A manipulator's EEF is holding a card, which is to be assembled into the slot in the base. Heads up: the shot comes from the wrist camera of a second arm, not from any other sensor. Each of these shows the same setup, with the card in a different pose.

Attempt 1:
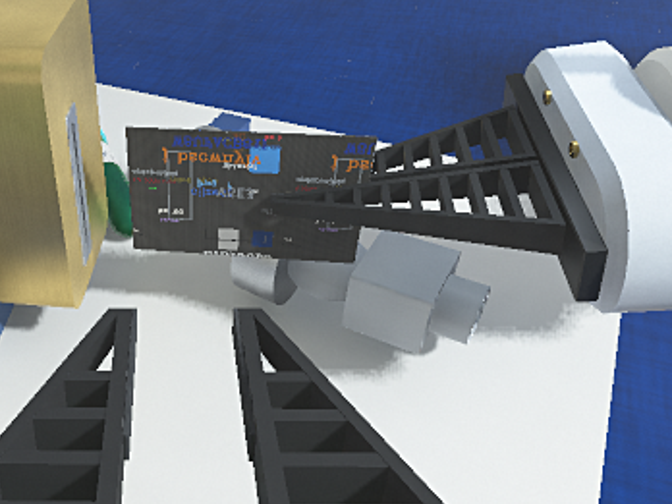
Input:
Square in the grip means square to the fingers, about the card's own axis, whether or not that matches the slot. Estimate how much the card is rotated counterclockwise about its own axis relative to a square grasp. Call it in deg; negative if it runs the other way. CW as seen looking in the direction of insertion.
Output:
0
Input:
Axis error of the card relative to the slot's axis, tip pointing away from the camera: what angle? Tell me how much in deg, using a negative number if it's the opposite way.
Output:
0
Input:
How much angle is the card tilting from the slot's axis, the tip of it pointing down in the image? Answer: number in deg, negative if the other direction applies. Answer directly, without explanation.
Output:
0

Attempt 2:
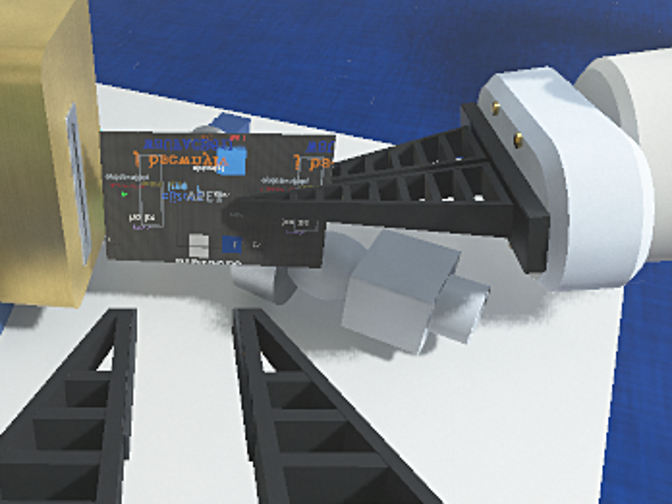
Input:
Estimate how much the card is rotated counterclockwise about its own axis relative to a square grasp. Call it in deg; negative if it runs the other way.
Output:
0
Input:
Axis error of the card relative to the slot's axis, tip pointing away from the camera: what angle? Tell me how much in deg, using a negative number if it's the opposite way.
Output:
-1
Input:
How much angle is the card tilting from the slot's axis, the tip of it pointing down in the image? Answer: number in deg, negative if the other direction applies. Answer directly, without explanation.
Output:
+2

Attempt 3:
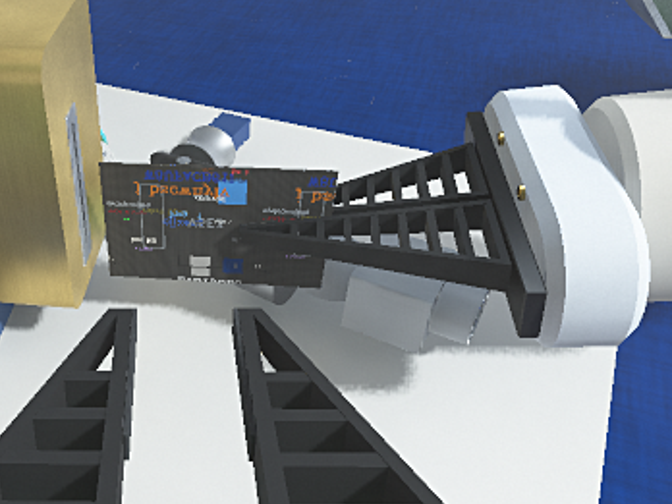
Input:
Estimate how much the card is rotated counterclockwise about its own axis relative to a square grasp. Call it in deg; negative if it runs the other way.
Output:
0
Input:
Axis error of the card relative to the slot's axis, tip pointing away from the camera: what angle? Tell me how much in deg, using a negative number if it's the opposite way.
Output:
-1
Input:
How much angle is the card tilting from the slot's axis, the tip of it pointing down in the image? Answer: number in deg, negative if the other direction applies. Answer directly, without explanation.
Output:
+1

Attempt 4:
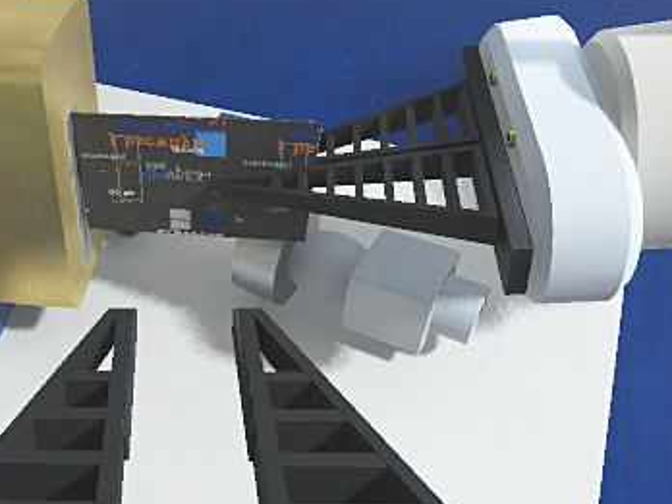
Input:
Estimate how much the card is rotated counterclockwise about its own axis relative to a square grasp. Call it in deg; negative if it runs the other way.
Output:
0
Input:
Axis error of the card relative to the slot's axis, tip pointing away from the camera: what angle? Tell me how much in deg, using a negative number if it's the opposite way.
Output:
0
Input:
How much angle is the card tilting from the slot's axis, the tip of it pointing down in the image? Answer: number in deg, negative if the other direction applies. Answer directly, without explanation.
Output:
0

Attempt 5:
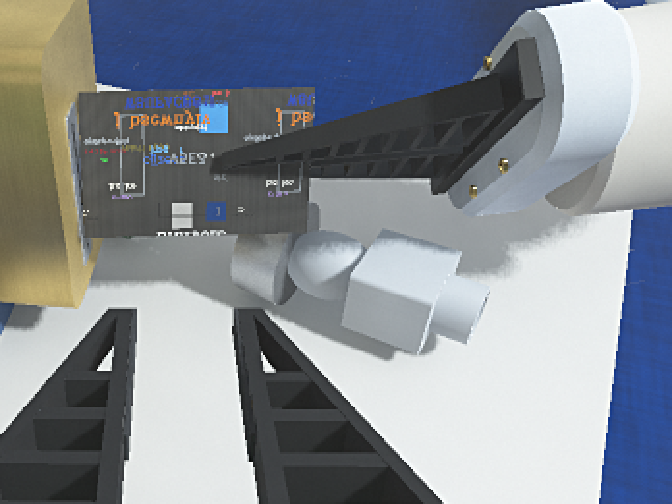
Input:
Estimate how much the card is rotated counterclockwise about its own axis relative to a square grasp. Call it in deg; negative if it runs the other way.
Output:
+25
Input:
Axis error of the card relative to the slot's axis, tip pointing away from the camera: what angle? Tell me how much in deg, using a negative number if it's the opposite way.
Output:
-11
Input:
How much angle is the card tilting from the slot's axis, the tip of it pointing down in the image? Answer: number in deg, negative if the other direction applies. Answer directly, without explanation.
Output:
+4

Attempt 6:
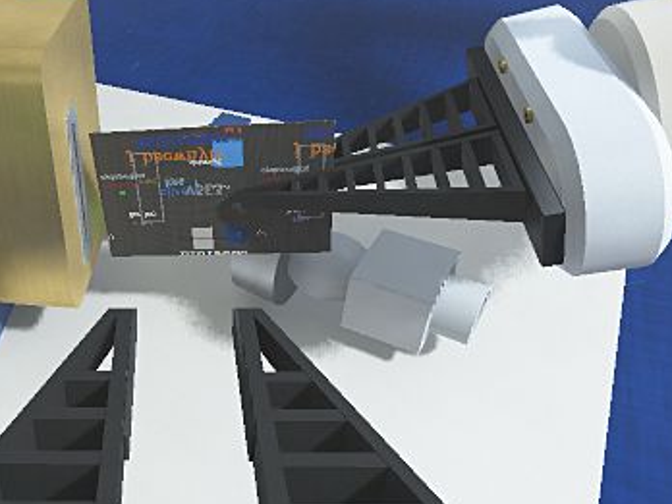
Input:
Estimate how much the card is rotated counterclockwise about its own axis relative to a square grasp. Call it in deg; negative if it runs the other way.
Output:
-3
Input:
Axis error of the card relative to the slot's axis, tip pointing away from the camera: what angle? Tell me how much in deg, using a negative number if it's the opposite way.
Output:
+1
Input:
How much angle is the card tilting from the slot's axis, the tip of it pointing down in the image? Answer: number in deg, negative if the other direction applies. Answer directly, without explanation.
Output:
+5
